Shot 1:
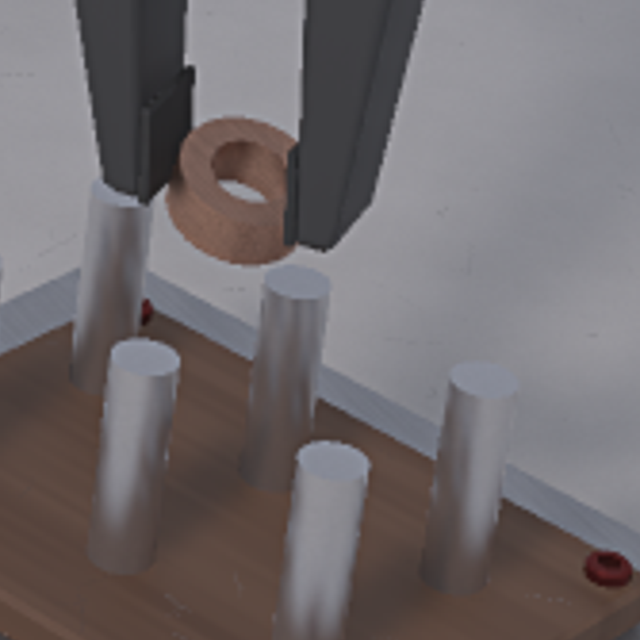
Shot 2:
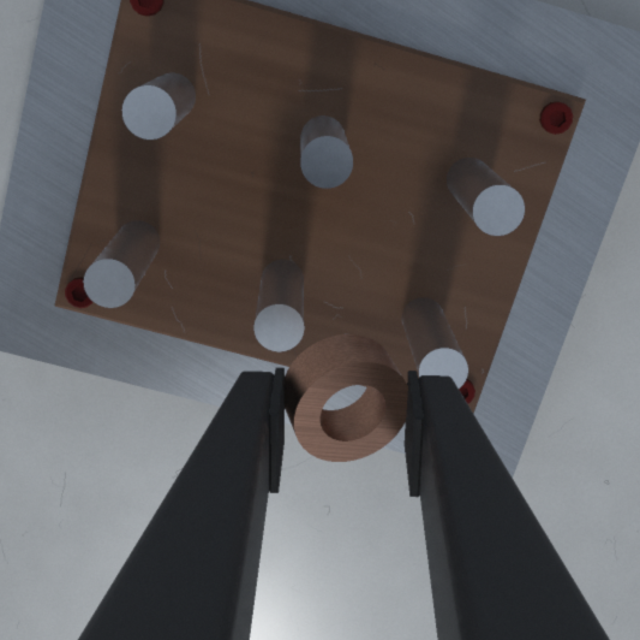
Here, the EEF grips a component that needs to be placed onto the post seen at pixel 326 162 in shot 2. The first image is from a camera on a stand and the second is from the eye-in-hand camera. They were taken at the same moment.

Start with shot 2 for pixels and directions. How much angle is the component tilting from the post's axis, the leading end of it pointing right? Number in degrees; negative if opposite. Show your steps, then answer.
Leading end at [337, 383]
10 mm back along its center line: [356, 419]
If it were straight, that would be at [340, 408]
The difference has a component of 16.6 px right
At about 6.4 px/mm, that's 16.6 / 6.4 = 2.6 mm
Its back end leans asin(2.6 / 10) = 15° that way, so its leading end points left
Answer: -15

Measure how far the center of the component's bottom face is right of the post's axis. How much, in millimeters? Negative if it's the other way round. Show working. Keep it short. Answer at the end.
Leading end at [337, 383], post at [326, 162]
Gap along the axis ≈ 26.5 mm
Pushed straight on, it lands at [332, 328]
Its miss has a component of 6.5 px right
Scale that way ≈ 5.29 px/mm
Offset = 6.5 / 5.29 = 1.2 mm
Answer: 1.2

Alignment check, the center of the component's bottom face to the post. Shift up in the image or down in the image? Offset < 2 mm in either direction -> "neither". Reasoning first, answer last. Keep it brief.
Leading end at [337, 383], post at [326, 162]
Gap along the axis ≈ 26.5 mm
Pushed straight on, it lands at [332, 328]
Its miss has a component of 166.3 px down in the image
Scale that way ≈ 5.12 px/mm
Offset = 166.3 / 5.12 = 32.5 mm
Answer: Up

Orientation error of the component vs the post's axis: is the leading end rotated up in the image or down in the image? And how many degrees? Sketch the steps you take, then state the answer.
Leading end at [337, 383]
10 mm back along its center line: [356, 419]
If it were straight, that would be at [340, 408]
The difference has a component of 12.9 px down in the image
At about 5.89 px/mm, that's 12.9 / 5.89 = 2.2 mm
Its back end leans asin(2.2 / 10) = 13° that way, so its leading end points up in the image
Answer: 13° up
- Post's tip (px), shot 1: [298, 282]
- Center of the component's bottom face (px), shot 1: [234, 212]
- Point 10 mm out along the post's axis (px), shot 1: [306, 221]
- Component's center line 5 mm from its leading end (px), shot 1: [244, 187]
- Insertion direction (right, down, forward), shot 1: [-0.09, 0.92, 0.39]
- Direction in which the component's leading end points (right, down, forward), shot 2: [-0.27, -0.46, 0.84]
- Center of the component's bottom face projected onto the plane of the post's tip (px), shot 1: [212, 381]

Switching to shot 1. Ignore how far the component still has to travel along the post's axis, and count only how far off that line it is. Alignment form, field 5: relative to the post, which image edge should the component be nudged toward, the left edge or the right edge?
Right edge

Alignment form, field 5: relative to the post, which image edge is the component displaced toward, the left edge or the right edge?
Left edge
